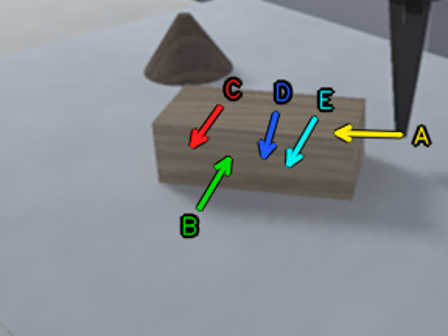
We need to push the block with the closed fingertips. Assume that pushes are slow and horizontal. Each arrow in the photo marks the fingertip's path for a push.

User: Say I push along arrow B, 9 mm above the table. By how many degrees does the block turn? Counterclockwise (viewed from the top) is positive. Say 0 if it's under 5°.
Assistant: -26

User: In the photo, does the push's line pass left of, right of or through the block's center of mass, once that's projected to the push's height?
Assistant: Left of it

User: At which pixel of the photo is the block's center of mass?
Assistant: (264, 139)

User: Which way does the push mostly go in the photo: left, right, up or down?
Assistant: up

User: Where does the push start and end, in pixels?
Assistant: From (199, 208) to (228, 159)
